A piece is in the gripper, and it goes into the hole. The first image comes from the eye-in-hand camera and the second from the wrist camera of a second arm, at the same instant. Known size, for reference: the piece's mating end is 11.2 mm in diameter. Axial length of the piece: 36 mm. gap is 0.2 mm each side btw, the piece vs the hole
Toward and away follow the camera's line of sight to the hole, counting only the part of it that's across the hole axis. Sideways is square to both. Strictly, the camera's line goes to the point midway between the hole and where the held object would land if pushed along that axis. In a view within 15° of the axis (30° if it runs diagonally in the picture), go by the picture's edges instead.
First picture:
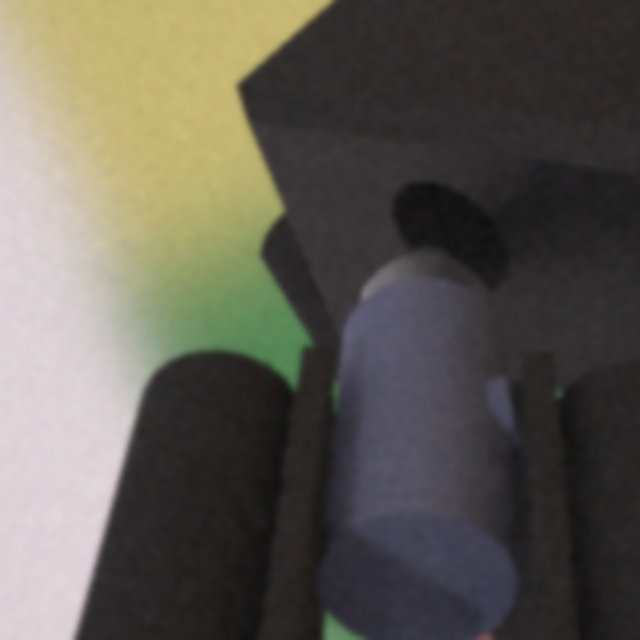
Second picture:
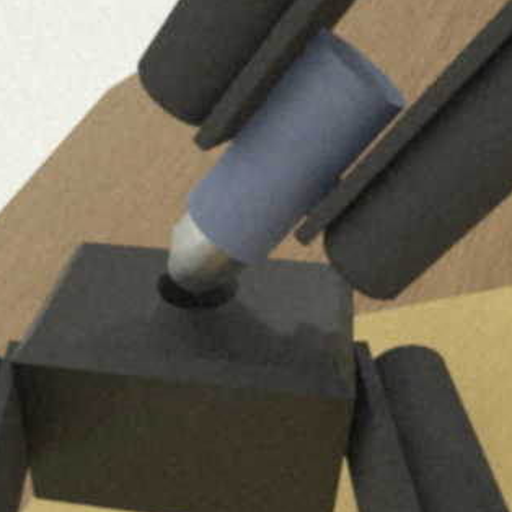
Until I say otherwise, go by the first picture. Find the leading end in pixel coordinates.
x=426, y=276
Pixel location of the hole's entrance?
x=449, y=238
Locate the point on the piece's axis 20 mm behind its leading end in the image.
x=422, y=426
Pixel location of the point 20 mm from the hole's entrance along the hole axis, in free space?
x=312, y=390
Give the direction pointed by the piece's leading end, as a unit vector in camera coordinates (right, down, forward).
[0.01, -0.59, 0.81]
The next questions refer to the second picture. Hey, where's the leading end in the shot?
x=185, y=276
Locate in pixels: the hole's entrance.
x=196, y=286
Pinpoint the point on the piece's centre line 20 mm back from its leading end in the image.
x=274, y=172
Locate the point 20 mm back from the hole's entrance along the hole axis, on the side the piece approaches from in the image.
x=198, y=156
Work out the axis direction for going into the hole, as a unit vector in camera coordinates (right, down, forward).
[0.00, 0.80, 0.60]
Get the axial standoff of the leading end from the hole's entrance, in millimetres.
2.9 mm
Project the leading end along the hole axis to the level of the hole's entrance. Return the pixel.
x=185, y=293
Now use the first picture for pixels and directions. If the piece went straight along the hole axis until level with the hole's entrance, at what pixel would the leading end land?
x=445, y=255
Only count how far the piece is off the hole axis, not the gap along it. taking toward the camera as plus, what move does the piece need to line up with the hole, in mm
+2.5 mm
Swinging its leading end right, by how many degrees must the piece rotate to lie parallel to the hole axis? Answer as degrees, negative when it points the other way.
21.3
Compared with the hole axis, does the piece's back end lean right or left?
right
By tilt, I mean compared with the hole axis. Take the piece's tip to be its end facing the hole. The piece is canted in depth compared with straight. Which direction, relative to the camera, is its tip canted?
Away from the camera
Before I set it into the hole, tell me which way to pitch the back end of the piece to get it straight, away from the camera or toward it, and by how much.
Away from the camera by 28.2°
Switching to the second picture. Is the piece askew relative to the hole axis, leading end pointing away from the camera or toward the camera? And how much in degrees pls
away, 4.0°
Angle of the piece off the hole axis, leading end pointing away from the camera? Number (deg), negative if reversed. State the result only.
4.0
